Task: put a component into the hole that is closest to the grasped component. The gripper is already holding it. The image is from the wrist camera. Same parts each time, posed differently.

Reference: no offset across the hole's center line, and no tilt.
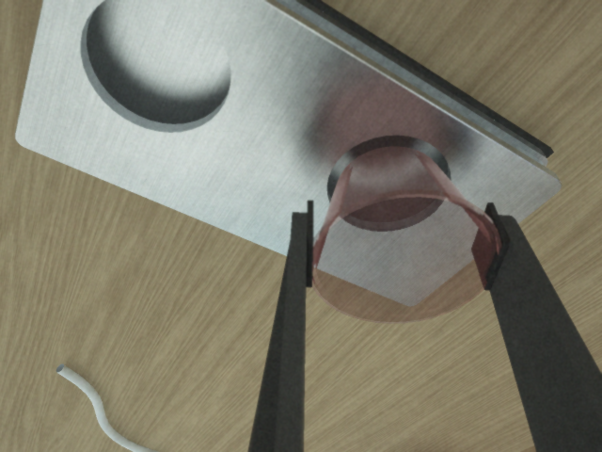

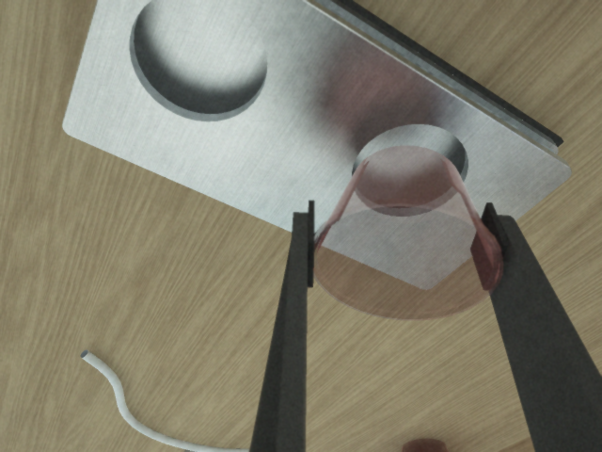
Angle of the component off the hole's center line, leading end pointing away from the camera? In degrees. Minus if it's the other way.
-2
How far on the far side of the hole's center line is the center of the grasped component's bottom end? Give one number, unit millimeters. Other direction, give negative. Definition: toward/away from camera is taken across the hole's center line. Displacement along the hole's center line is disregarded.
-6
